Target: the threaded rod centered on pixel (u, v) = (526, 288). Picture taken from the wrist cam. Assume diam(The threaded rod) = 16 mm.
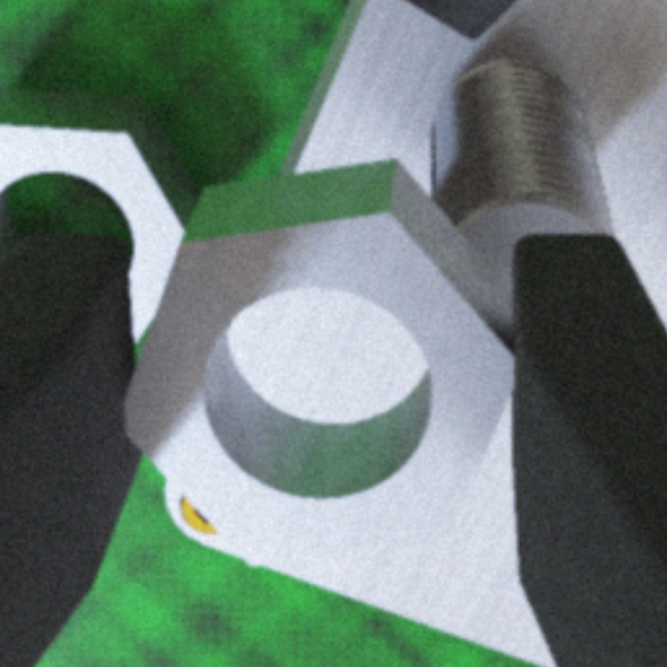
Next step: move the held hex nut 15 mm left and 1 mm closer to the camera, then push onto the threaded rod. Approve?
No. That move goes the wrong way. Tilt the held hex nut's back end 2° farther from the camera, pivoting on its leading end. Shift the held hex nut 15 mm right and 1 mm closer to the camera. Then guide it straight on.

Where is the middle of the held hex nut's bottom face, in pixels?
(331, 327)

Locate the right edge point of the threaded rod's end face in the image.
(616, 288)

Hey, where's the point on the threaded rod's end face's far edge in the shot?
(524, 369)

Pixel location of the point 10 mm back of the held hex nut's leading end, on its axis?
(321, 376)

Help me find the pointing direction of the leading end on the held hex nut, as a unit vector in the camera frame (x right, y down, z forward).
[0.01, -0.38, 0.92]

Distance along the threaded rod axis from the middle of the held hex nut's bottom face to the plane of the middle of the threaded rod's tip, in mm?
5 mm

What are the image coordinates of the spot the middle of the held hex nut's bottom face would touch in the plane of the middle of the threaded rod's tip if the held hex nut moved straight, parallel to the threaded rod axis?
(334, 303)

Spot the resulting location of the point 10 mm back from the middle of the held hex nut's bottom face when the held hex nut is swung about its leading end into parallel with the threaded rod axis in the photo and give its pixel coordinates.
(325, 382)
